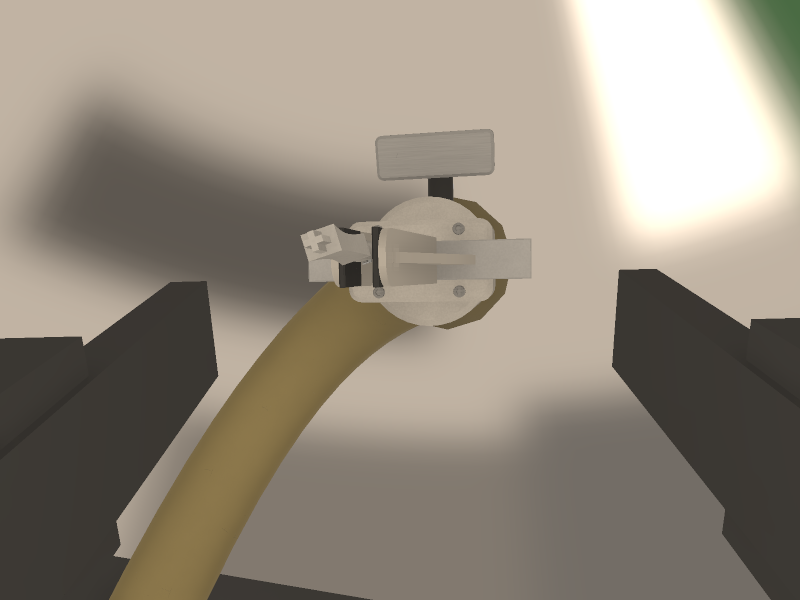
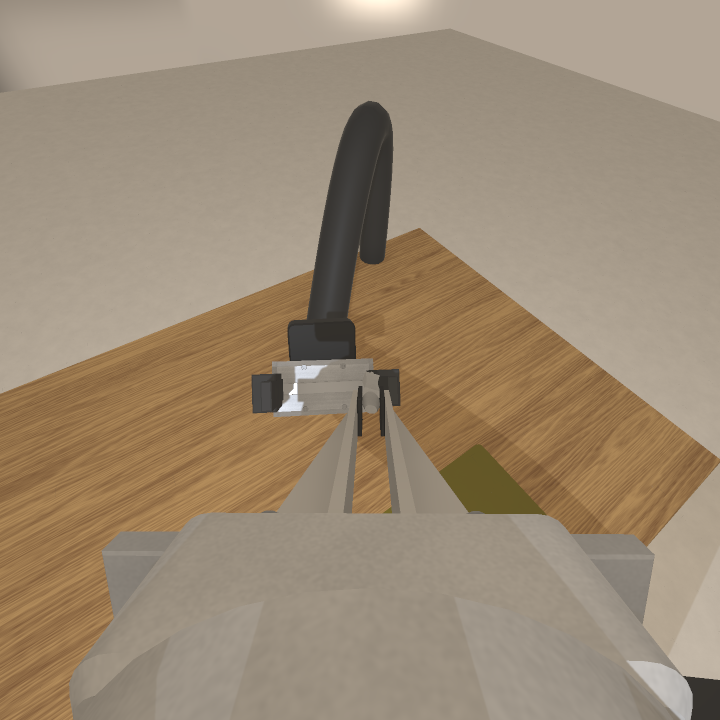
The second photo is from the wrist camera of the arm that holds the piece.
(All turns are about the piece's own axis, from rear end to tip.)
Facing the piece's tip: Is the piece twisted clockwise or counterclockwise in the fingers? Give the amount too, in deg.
counterclockwise, 17.0°

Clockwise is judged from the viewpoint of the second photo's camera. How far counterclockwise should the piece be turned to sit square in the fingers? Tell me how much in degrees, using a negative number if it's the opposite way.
+17.0

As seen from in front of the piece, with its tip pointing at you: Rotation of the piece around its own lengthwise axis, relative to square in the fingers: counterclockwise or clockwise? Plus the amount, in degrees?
counterclockwise, 17.0°
